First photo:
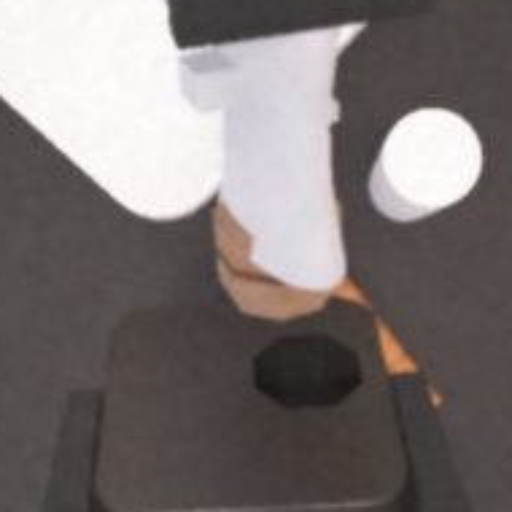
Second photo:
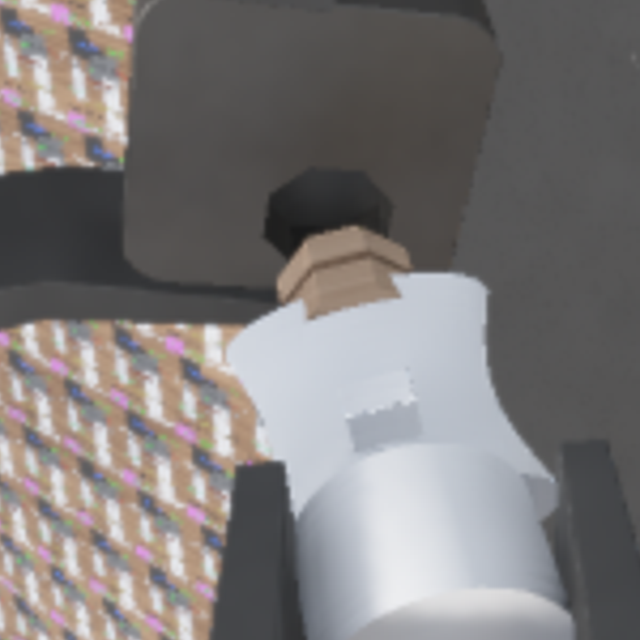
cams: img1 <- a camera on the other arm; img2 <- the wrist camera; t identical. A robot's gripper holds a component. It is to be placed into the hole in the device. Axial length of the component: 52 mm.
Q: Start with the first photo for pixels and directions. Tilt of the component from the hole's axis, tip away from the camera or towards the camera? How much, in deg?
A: towards, 4 degrees
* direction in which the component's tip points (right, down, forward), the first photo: [0.07, 0.79, 0.61]
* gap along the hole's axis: 14 mm
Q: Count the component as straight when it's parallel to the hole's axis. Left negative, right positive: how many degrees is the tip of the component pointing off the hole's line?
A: 2°
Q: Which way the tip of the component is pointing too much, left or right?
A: It points too much to the right.
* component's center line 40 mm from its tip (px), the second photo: (421, 564)
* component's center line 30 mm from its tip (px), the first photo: (268, 45)
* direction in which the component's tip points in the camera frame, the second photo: [-0.21, -0.67, 0.72]
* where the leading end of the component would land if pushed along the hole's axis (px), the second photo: (332, 197)
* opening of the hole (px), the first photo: (306, 369)
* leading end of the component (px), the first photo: (281, 288)
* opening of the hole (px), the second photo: (328, 221)
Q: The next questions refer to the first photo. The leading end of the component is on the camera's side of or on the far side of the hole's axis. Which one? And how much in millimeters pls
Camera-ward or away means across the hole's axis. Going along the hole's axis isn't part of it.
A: 0 mm
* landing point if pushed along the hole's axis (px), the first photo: (282, 371)
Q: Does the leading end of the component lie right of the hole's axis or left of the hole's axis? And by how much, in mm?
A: left, 3 mm
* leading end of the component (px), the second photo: (343, 275)
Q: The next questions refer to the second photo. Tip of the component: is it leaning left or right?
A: Left.
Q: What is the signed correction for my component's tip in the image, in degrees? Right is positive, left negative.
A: 5°
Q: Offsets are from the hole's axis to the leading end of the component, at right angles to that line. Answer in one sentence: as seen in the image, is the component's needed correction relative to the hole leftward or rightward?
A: Its needed correction is leftward.
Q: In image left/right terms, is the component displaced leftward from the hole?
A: No
